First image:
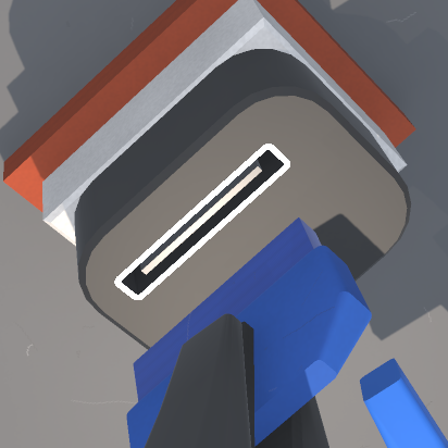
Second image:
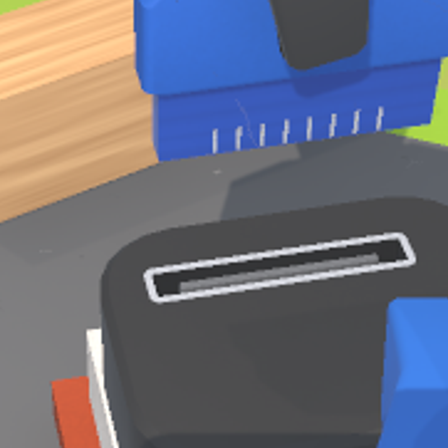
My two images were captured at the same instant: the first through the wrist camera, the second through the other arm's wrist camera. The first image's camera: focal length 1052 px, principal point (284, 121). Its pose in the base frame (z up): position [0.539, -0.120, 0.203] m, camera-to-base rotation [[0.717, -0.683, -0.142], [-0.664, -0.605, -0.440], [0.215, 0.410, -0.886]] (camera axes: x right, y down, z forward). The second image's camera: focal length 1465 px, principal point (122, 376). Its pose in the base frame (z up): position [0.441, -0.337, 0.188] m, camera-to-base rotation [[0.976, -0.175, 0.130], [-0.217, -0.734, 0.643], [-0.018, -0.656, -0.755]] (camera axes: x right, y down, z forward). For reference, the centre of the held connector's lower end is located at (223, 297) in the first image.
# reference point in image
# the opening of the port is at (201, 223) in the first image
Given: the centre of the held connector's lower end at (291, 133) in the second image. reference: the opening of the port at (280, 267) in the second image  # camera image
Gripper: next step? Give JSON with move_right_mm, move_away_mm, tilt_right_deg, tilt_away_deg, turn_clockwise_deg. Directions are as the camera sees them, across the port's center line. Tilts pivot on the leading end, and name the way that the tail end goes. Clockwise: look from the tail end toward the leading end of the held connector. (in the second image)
{"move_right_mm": 0.0, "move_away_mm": -0.1, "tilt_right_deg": 0, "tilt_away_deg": 0, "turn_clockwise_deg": 0}

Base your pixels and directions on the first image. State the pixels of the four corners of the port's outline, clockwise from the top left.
(120, 281), (268, 148), (284, 164), (138, 295)

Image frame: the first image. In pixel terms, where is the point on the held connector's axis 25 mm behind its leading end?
(253, 403)

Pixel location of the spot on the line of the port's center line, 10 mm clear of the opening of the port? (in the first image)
(210, 253)

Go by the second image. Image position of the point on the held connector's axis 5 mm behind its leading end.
(294, 101)

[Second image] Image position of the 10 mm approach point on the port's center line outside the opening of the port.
(285, 213)

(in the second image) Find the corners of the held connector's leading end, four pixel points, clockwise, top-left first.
(152, 142), (420, 105), (430, 125), (158, 163)

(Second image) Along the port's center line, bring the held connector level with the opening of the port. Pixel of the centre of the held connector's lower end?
(280, 266)

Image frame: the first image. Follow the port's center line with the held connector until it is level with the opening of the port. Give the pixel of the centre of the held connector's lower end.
(201, 222)
